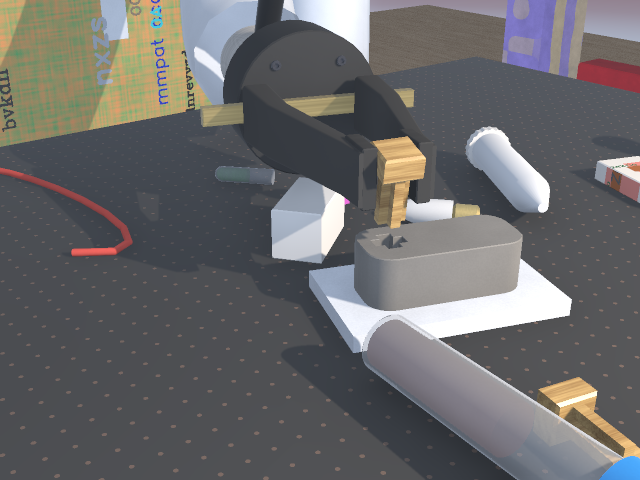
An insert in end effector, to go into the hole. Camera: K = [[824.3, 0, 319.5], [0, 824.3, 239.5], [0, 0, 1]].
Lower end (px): (389, 219)
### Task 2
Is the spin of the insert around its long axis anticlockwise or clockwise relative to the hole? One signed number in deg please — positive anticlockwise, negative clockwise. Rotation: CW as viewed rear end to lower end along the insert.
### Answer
1
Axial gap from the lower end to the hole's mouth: 10 mm
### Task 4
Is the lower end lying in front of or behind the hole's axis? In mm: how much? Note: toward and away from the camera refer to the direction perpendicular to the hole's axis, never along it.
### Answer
0 mm
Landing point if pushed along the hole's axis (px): (388, 240)
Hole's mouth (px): (389, 240)
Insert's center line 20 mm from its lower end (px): (394, 178)
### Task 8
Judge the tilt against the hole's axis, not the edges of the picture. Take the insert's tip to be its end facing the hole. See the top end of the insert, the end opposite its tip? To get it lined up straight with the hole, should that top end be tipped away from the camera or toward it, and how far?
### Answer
Away from the camera, 12 degrees.
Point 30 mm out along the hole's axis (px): (391, 172)
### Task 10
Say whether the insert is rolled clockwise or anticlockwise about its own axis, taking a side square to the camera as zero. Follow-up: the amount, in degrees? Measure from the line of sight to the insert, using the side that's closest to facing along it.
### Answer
Anticlockwise, 26 degrees
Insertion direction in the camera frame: [0.00, 0.91, 0.42]
